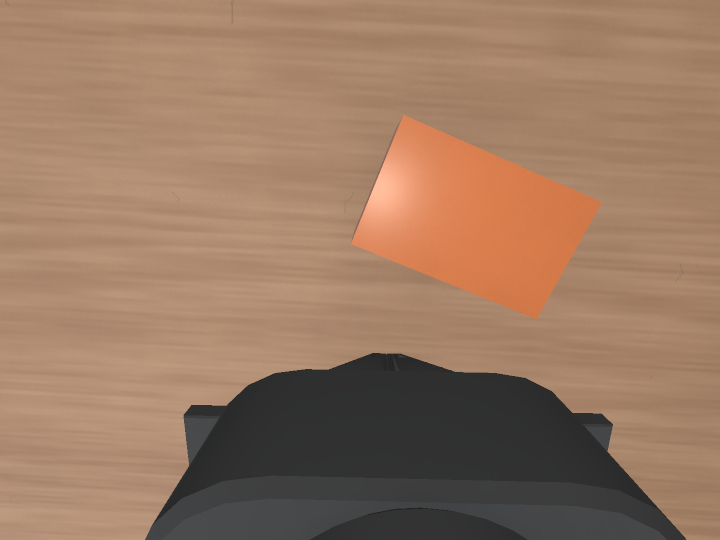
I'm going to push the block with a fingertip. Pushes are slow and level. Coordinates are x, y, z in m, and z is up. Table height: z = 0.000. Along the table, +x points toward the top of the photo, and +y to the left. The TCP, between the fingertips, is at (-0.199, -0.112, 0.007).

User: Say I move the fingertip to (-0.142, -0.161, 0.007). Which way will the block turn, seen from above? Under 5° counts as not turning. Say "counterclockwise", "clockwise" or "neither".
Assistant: counterclockwise
